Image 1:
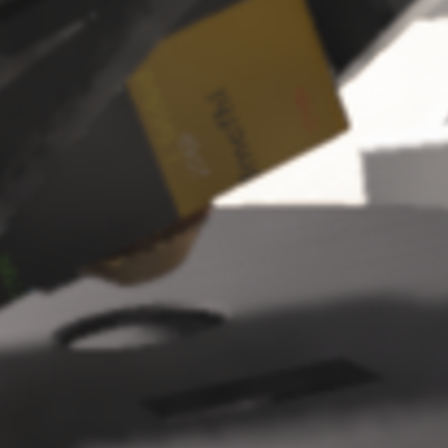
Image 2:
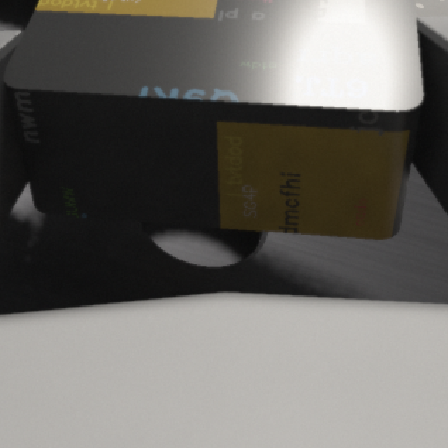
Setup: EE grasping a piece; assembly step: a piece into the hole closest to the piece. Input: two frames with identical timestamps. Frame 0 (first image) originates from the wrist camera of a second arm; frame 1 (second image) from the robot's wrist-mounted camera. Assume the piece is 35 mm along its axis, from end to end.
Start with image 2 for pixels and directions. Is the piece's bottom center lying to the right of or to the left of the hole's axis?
right
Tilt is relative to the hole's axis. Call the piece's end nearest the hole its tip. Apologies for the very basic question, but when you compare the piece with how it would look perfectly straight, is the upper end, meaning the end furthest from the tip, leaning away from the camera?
No
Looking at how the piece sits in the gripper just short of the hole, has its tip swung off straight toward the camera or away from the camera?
Its tip has swung 5° away from the camera.
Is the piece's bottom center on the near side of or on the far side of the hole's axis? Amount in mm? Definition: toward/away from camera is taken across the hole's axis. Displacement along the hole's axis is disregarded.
near side, 1 mm
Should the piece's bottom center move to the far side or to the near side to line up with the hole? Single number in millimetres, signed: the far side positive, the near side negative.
1
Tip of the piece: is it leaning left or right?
Right.
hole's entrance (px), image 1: (141,323)
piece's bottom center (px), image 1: (151,268)
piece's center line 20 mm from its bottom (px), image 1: (96,135)
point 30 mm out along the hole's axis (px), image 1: (110,105)
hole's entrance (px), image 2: (202,212)
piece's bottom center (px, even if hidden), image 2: (223,191)
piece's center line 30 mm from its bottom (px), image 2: (219,54)
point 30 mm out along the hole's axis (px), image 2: (246,86)
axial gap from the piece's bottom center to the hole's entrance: 7 mm
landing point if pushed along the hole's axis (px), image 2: (213,219)
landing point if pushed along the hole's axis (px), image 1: (159,322)
